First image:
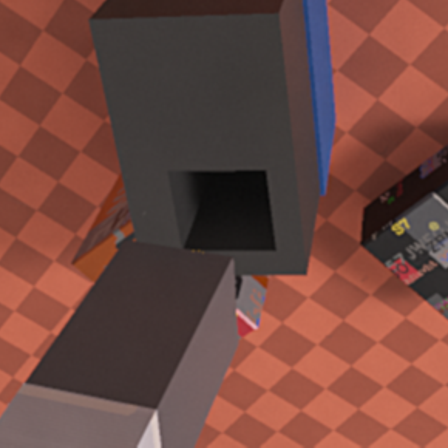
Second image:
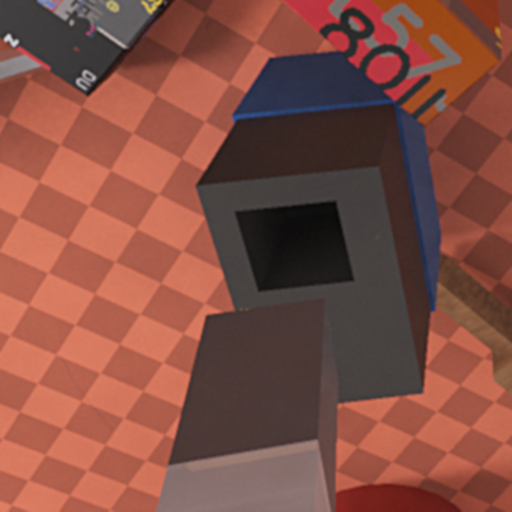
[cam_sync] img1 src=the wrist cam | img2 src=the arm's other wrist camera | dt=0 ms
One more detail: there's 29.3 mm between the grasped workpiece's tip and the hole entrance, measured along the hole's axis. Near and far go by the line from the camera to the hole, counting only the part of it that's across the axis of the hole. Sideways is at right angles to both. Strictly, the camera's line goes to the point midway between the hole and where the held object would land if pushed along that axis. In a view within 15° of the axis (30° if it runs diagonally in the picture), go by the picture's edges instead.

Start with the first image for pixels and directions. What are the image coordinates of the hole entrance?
(222, 211)
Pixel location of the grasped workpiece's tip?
(182, 292)
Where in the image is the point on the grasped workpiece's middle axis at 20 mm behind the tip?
(137, 374)
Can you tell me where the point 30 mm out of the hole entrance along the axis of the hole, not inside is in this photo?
(191, 308)
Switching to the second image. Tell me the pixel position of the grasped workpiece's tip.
(275, 349)
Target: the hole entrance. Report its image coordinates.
(296, 247)
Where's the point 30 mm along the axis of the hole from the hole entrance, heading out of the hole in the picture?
(263, 339)
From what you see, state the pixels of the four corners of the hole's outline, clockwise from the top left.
(234, 211), (336, 200), (354, 281), (258, 292)
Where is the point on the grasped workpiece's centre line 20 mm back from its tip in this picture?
(264, 430)
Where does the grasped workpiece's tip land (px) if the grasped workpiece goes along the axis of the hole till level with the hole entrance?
(305, 258)
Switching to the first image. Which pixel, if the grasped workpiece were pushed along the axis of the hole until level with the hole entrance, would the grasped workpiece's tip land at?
(215, 199)
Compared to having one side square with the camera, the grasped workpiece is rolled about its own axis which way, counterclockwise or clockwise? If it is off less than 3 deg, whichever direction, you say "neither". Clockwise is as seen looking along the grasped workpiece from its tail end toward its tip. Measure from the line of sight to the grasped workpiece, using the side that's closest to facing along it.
counterclockwise
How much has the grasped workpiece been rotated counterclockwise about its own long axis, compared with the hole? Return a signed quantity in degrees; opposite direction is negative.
-4
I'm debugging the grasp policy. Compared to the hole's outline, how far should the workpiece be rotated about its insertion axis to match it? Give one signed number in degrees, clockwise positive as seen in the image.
-4°
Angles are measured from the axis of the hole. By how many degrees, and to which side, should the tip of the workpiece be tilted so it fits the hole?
8° to the left
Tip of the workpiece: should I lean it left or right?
Left.
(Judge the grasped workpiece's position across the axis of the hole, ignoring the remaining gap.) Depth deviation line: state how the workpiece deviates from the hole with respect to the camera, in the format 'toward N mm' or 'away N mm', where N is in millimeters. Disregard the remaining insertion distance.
toward 3 mm
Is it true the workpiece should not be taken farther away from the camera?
No
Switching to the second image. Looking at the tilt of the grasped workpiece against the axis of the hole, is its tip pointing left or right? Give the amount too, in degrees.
8 deg left
